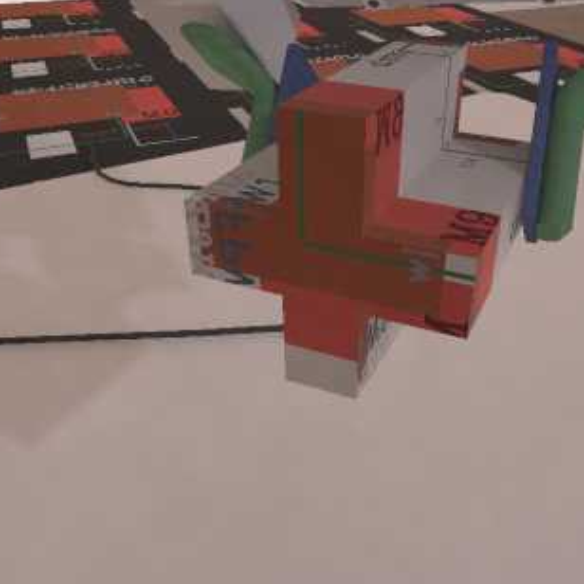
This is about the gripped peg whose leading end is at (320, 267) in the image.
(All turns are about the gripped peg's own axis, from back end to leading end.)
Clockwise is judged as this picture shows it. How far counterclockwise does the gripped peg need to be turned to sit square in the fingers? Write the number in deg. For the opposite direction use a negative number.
5
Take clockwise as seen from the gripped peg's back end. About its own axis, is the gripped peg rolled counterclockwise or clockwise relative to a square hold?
counterclockwise
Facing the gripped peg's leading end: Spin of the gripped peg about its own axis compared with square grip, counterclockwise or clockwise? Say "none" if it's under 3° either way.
clockwise
